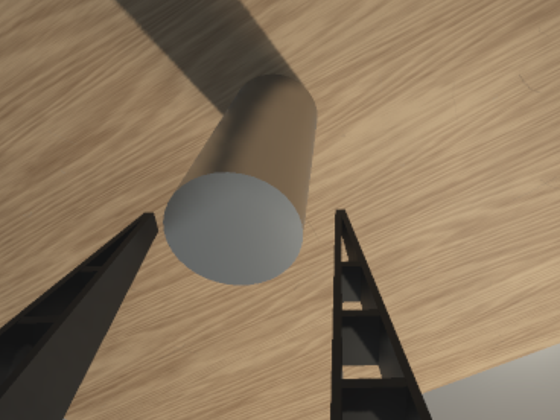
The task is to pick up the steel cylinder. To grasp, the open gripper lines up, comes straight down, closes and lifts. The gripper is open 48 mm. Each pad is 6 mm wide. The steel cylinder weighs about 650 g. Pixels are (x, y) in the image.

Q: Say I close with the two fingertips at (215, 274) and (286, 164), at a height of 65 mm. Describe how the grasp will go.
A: A finger hits the steel cylinder on the way in.
